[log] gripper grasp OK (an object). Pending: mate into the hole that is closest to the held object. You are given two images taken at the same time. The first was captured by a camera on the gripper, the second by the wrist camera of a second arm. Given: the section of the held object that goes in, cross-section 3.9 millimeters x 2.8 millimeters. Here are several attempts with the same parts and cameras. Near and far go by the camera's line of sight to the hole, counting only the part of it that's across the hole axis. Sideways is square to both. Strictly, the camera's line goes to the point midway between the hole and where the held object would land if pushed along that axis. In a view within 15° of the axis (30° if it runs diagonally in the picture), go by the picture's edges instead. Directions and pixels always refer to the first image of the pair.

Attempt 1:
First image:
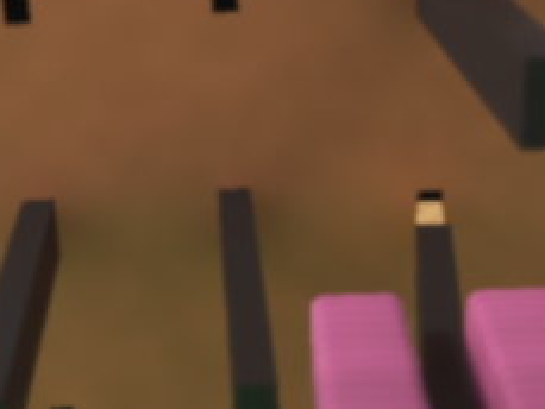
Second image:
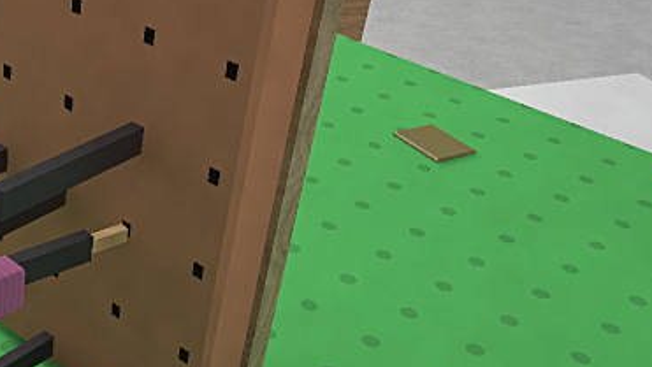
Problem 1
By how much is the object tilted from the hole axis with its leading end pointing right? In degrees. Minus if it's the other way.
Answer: 7

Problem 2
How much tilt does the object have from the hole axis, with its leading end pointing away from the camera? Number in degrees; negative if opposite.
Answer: 5

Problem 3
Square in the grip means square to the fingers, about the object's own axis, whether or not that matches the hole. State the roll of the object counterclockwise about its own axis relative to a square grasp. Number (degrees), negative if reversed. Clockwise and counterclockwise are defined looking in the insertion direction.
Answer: 0

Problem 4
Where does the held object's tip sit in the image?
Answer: x=429, y=216

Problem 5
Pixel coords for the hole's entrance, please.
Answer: x=429, y=206

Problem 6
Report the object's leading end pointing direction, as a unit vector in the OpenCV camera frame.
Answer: [0.14, -0.37, 0.92]

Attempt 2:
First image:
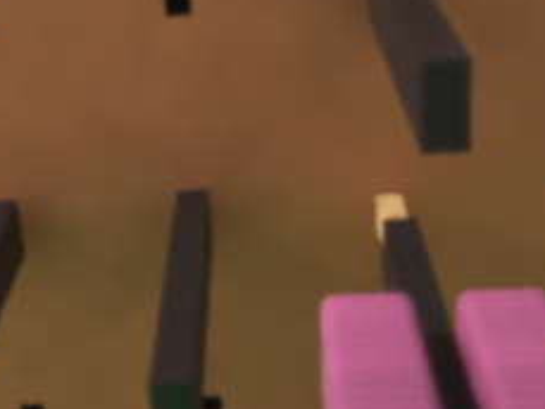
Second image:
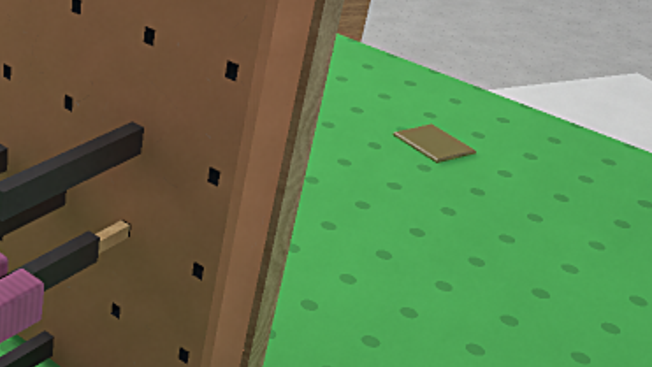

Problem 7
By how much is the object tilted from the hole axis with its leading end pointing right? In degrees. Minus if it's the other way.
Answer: 0

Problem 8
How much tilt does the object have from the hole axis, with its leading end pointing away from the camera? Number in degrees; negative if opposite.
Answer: 0

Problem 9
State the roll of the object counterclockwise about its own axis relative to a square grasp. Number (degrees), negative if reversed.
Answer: 1

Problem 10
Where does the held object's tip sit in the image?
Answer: x=388, y=208

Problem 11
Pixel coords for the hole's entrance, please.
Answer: x=388, y=207

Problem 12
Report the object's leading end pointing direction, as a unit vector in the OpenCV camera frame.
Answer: [0.04, -0.39, 0.92]

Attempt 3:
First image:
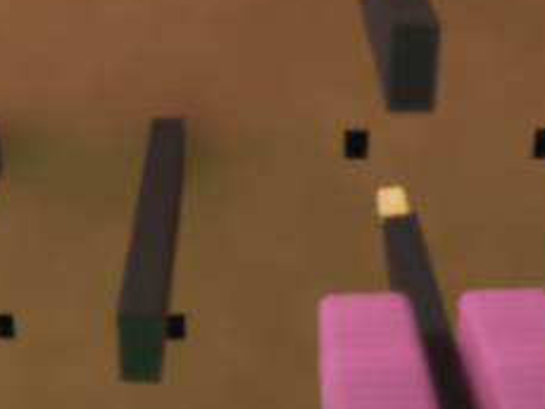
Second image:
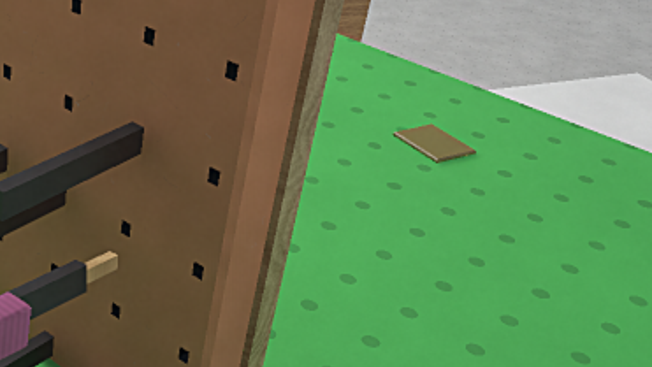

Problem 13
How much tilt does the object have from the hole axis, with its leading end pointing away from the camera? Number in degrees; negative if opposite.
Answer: 4

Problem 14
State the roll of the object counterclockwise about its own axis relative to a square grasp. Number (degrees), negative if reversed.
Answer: 6

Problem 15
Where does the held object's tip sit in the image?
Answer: x=390, y=203

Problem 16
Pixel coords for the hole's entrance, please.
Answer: x=356, y=144

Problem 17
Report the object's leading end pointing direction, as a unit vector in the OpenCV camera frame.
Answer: [0.04, -0.41, 0.91]

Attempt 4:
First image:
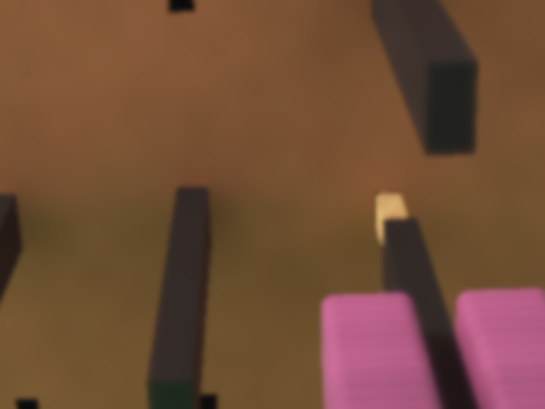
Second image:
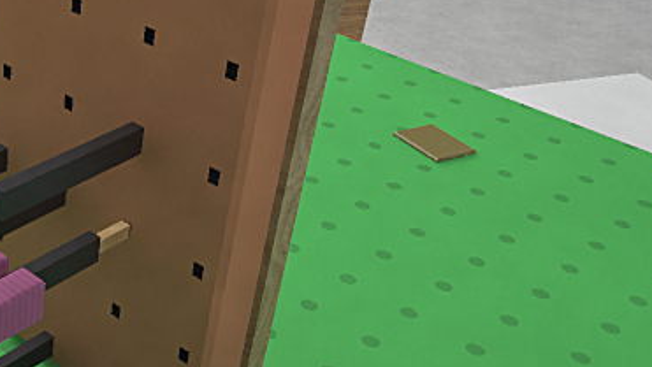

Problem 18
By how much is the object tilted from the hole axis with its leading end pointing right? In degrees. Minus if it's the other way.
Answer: 0

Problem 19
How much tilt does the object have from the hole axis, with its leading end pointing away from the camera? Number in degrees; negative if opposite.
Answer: 0

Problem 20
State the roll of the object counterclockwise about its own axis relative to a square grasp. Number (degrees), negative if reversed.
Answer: 0

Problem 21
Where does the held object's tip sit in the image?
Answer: x=388, y=208

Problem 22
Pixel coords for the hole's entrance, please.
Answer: x=388, y=208

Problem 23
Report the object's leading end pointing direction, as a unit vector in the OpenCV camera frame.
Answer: [0.04, -0.39, 0.92]

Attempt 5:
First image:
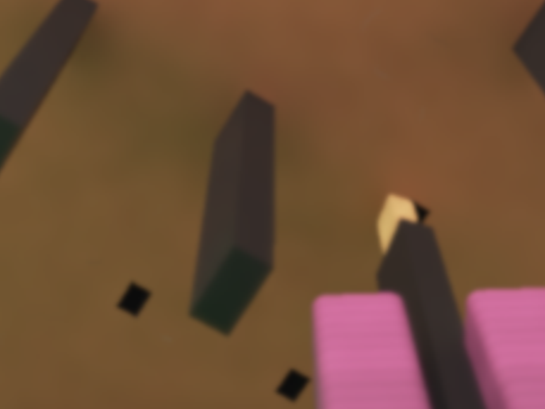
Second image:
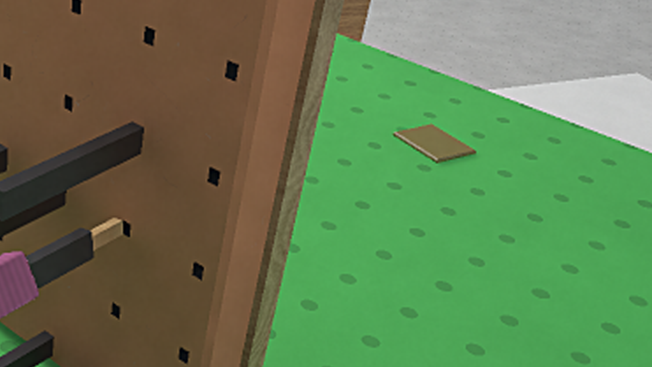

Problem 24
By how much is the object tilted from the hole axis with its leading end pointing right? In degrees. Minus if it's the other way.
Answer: 0

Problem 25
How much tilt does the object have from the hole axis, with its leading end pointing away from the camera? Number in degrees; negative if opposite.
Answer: 0

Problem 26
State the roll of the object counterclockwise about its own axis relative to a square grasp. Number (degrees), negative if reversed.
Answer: -21

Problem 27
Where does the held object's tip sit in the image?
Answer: x=394, y=211

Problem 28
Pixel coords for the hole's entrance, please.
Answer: x=410, y=218

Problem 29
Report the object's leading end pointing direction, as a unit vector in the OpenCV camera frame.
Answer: [0.06, -0.38, 0.92]
